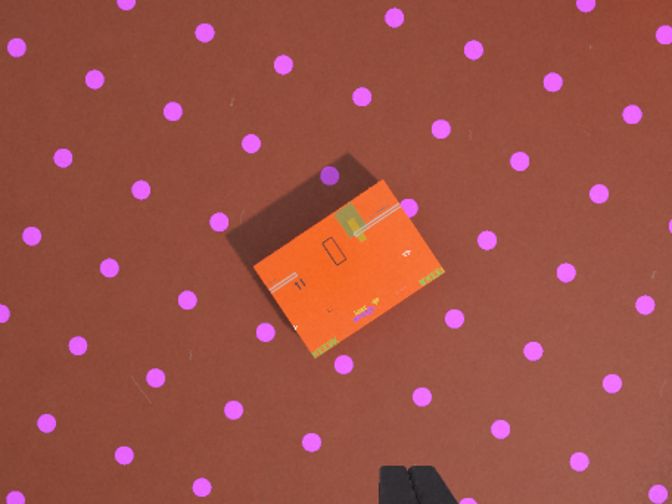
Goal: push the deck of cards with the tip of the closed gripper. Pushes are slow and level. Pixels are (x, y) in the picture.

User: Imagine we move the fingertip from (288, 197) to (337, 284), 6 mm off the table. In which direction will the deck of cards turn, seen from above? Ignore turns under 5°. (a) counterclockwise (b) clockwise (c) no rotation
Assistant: a

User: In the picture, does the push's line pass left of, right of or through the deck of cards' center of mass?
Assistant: Left of it

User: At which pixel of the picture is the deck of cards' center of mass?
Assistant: (348, 267)

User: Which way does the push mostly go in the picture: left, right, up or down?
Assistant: down
